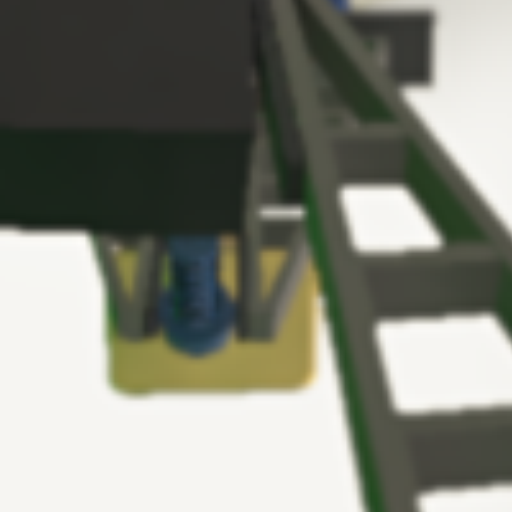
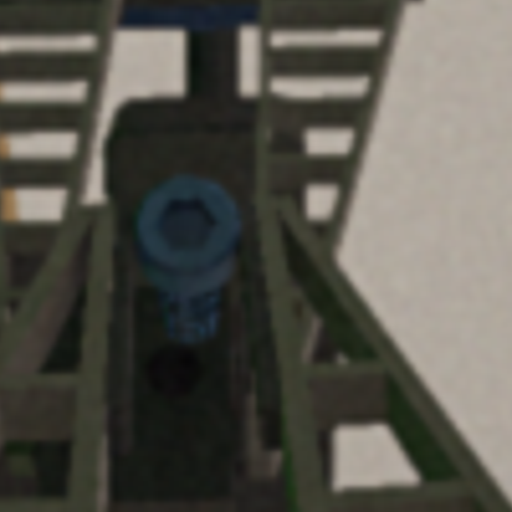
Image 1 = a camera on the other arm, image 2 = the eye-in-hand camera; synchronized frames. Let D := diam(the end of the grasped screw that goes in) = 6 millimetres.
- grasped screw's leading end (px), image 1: (194, 235)
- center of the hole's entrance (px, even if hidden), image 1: (163, 129)
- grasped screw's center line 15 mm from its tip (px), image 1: (195, 288)
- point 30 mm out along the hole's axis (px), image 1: (160, 274)
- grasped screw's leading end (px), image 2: (190, 317)
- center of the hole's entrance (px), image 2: (173, 370)
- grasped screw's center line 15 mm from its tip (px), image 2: (188, 270)
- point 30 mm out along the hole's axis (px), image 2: (153, 278)
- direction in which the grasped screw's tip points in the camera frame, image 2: [0.03, 0.50, 0.87]
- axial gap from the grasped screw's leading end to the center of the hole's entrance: 26 mm
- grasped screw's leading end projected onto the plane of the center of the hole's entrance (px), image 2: (202, 393)
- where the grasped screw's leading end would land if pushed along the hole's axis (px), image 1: (201, 102)
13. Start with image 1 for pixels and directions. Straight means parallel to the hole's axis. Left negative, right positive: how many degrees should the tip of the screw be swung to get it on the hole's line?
2°
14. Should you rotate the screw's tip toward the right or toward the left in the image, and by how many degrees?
Toward the right, 2°
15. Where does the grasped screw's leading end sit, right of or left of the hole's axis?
right
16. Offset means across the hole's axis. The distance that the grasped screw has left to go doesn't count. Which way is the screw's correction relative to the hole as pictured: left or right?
Left
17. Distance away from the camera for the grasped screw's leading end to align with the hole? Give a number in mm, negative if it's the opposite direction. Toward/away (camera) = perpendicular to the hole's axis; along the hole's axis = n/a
-3
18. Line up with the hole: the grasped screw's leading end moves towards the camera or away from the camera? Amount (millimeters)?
3 mm towards
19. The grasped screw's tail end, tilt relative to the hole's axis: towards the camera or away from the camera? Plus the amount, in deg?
3° away
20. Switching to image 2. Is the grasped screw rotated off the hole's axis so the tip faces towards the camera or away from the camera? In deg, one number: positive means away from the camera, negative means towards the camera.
4
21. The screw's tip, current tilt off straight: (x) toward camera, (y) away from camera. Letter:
y
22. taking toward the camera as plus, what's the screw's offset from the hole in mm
+4 mm
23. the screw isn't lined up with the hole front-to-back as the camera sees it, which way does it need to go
back, away from the camera
